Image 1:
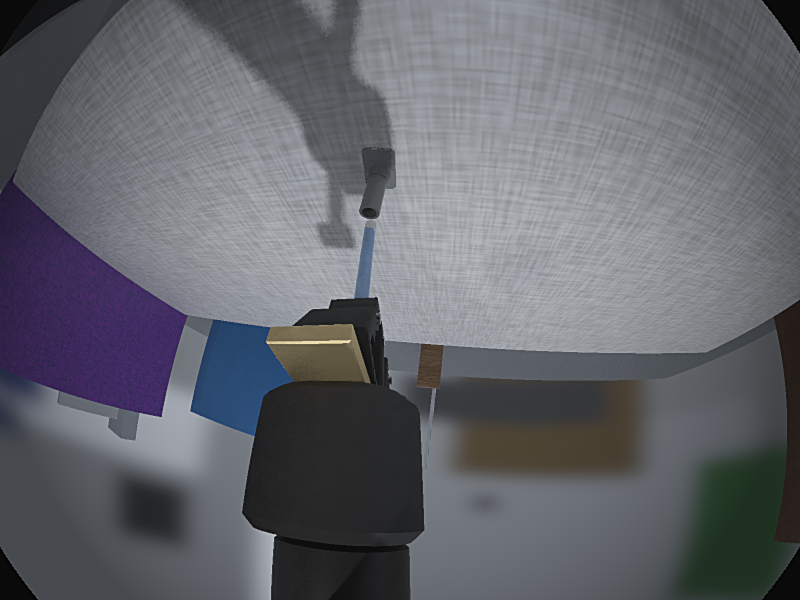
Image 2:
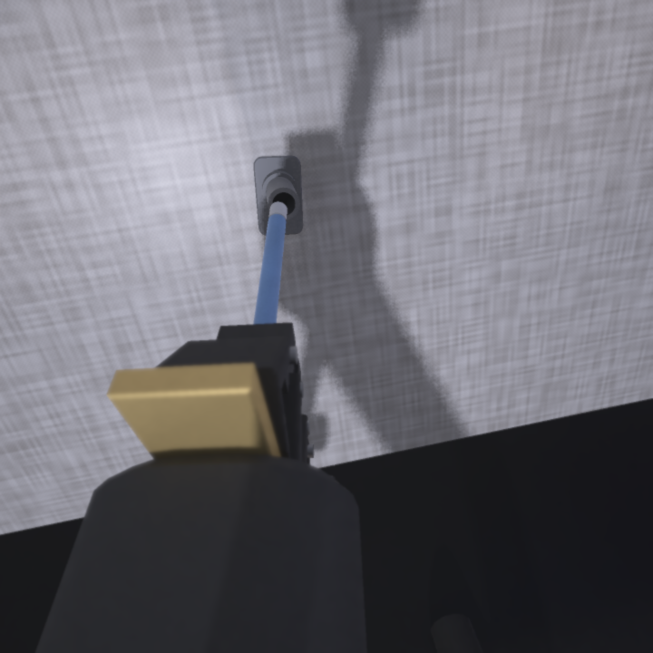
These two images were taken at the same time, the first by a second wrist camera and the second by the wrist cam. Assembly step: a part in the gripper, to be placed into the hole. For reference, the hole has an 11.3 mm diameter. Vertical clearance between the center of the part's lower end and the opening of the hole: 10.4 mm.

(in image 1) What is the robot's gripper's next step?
Tilt the part's tail end 3° to the left and 21° further from the camera, pivoting on its leading end. Move the part 3 mm to the left. Then guide it straight in.

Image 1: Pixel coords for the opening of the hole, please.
(369, 212)

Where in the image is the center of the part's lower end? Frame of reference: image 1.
(370, 223)

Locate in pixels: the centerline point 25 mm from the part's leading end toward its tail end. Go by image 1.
(368, 243)

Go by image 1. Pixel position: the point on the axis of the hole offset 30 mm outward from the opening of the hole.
(361, 245)

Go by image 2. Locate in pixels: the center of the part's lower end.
(278, 208)

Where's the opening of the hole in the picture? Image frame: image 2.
(283, 204)

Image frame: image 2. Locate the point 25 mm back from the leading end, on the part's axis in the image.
(274, 240)

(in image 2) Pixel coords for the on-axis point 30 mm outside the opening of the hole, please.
(288, 218)

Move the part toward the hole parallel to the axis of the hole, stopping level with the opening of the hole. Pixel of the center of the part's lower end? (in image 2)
(277, 203)

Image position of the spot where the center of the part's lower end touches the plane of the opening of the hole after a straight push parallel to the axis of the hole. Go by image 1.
(373, 213)

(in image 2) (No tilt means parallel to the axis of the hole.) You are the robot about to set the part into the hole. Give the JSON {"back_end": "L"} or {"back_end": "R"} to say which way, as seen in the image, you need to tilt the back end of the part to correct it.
{"back_end": "R"}
